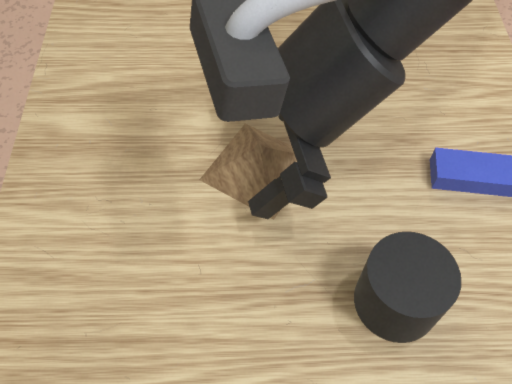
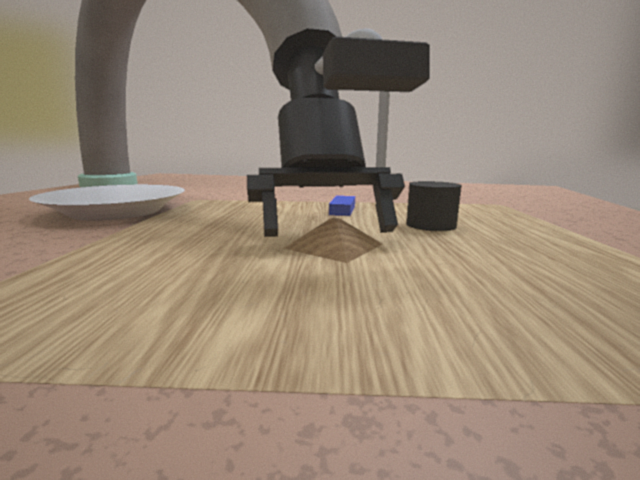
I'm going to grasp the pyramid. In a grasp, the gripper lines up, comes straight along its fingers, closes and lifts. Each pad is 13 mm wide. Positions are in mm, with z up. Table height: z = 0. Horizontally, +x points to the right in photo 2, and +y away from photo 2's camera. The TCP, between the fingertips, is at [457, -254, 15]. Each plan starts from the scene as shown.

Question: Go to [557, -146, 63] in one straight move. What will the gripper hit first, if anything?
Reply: The cylinder

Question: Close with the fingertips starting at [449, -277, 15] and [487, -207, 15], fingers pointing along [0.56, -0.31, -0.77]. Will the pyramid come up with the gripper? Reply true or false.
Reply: false
